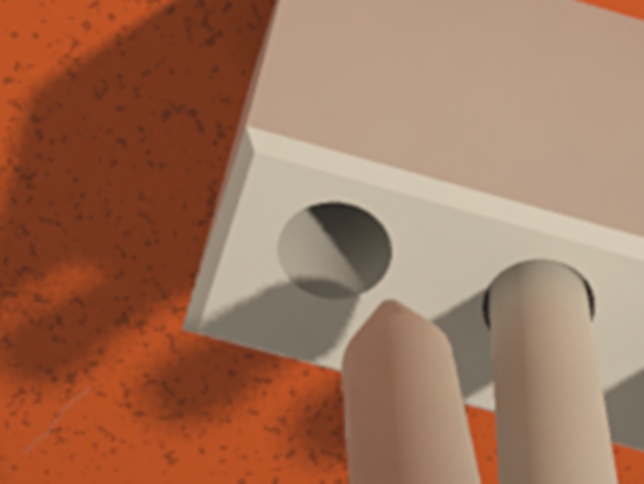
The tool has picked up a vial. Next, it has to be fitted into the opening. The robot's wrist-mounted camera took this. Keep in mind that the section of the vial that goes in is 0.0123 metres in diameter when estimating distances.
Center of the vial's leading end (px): [389, 310]
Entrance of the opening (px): [334, 251]
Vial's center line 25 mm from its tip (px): [409, 445]
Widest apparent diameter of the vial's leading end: 26 px
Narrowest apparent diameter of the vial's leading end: 23 px
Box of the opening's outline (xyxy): [277, 201, 392, 299]
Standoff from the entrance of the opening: 7.8 mm
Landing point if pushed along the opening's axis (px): [392, 269]
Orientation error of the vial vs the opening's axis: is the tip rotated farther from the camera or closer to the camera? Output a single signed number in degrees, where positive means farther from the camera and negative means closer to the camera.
8
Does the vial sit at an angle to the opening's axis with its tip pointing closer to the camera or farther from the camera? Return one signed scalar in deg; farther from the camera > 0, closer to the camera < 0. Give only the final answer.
8
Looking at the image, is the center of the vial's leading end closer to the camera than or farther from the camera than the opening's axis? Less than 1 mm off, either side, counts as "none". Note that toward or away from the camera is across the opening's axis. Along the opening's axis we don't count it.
Farther
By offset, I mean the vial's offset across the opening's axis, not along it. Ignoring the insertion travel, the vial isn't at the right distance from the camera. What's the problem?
It's too far from the camera.
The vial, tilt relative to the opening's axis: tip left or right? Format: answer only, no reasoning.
Left
